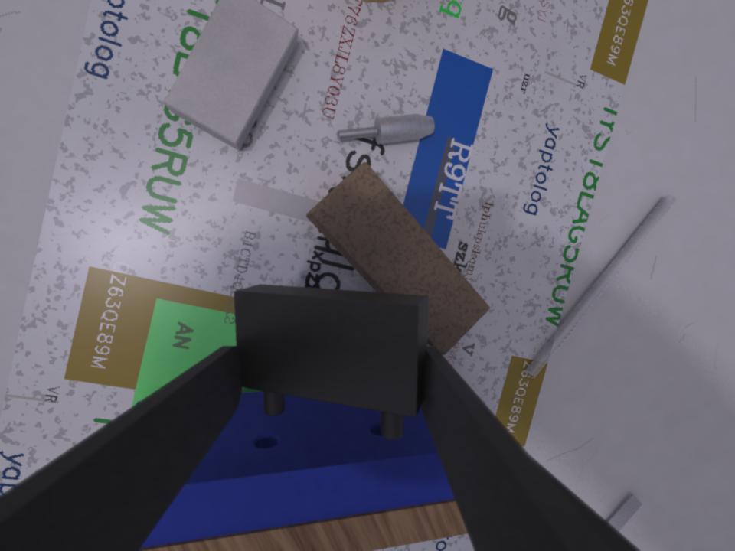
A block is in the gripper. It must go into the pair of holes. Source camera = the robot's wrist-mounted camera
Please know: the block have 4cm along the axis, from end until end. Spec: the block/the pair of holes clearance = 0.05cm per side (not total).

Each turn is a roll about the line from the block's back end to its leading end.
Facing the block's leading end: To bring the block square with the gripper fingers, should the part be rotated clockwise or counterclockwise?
Clockwise
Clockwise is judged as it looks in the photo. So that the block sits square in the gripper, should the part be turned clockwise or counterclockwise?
Counterclockwise
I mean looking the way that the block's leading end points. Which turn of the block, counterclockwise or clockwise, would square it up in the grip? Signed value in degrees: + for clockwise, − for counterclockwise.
-21
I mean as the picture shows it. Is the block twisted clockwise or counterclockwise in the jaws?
Clockwise
